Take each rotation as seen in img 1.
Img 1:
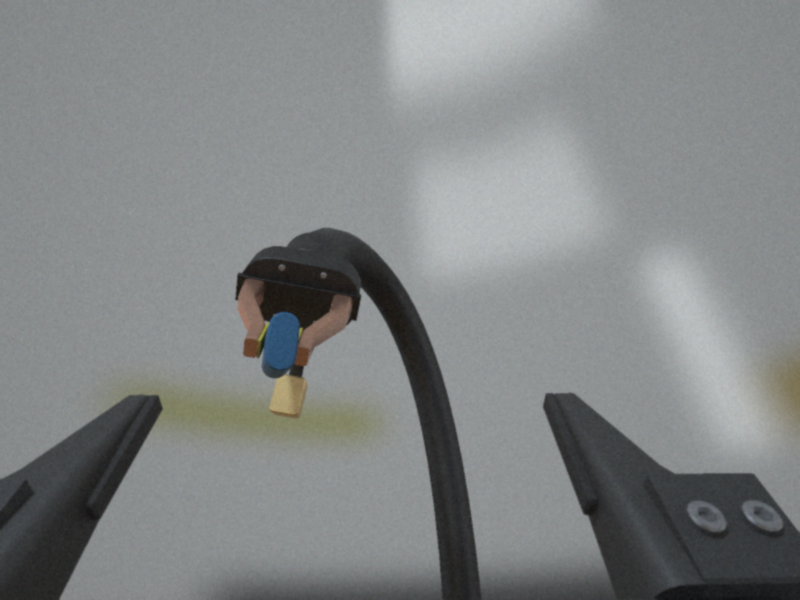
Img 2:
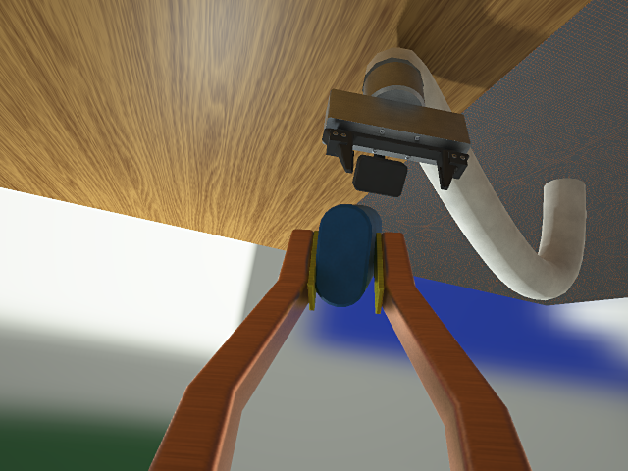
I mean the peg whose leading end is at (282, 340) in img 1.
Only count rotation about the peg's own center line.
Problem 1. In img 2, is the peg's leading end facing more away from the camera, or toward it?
Away
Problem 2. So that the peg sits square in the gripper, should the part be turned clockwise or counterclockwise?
Clockwise
